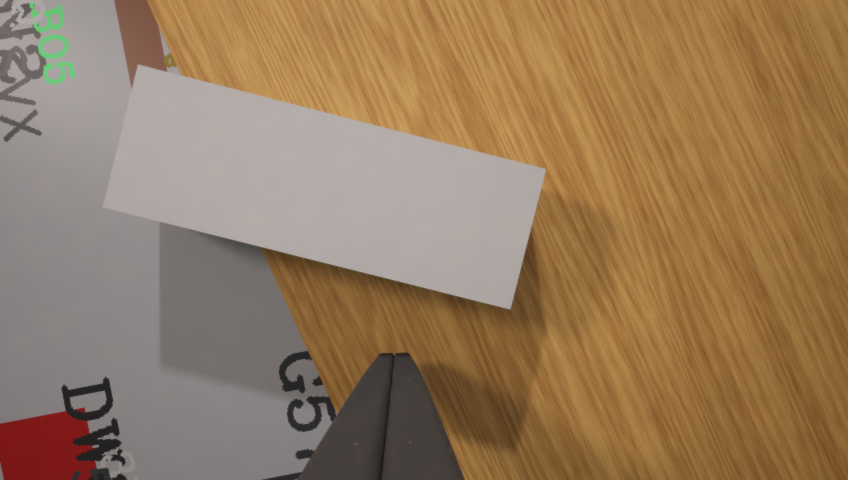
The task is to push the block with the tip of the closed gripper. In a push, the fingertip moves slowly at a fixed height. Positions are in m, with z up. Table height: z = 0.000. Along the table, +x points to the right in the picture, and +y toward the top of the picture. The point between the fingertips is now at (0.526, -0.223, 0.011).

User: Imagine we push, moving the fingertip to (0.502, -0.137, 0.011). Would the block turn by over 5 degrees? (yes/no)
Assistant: yes

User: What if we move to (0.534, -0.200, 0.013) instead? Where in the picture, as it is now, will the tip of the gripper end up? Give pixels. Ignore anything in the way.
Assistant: (414, 301)
